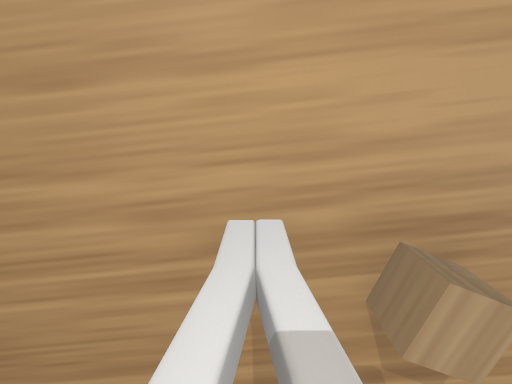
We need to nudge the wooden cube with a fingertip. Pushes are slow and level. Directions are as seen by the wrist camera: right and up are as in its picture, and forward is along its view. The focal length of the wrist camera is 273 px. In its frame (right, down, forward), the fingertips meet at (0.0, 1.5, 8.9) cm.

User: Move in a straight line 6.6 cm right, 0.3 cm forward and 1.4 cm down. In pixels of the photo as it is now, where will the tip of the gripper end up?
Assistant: (449, 277)

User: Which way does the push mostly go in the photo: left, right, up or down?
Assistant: right

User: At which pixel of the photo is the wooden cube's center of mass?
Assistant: (435, 306)

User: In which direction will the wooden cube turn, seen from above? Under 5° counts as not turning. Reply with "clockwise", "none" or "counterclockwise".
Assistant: clockwise

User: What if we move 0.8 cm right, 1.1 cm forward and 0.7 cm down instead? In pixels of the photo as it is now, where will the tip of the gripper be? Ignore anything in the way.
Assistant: (278, 252)

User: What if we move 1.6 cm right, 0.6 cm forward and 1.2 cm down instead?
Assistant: (300, 268)

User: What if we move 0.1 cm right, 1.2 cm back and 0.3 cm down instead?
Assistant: (259, 257)
